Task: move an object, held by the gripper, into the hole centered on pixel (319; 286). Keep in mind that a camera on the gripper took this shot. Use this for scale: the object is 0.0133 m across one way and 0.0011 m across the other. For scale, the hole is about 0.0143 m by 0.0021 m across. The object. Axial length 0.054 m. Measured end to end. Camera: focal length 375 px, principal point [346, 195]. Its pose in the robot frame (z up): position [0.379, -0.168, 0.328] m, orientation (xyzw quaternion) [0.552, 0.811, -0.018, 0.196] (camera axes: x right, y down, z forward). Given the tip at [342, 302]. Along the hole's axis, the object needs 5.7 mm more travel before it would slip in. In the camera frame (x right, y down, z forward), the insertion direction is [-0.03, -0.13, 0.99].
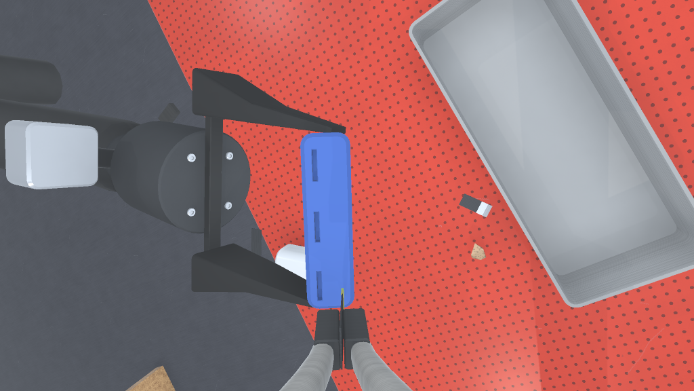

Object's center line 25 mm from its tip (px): [342, 319]
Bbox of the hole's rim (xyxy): [316, 271, 322, 300]
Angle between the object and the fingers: 8°
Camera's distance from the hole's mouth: 18.4 cm
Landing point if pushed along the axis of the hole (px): [342, 297]
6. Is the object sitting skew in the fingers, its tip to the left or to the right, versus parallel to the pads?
Right
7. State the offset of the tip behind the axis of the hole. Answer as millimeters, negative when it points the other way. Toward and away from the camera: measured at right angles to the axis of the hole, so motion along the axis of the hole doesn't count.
5.5
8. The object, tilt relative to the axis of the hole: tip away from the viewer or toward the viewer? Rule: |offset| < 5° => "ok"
Away
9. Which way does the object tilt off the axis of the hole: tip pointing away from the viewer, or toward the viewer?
Away
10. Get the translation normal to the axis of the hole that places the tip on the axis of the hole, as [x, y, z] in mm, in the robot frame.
[-2.0, -11.8, 3.7]
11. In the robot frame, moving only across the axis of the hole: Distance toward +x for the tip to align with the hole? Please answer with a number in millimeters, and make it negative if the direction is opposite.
-2.0
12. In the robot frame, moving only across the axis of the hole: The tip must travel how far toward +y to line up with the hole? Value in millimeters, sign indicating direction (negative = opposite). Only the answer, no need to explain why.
-11.8
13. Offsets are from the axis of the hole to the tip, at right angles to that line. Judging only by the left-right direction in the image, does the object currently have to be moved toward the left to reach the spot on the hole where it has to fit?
Yes
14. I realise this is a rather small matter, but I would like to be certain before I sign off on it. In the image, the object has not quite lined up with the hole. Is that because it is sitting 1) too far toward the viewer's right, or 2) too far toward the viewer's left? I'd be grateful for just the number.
1
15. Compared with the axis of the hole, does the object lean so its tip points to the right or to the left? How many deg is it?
2° right
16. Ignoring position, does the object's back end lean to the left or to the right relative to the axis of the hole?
Left
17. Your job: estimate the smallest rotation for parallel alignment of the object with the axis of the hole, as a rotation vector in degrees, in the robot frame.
[-4, 7, -3]
